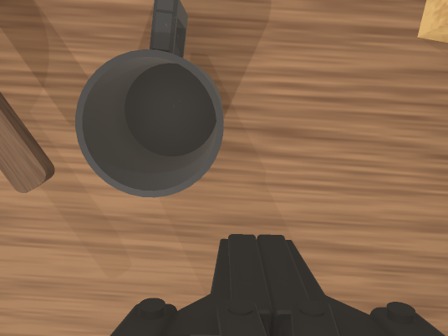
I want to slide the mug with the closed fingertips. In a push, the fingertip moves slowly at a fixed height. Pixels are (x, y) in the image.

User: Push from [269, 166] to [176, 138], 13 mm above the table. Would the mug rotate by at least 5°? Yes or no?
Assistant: Yes
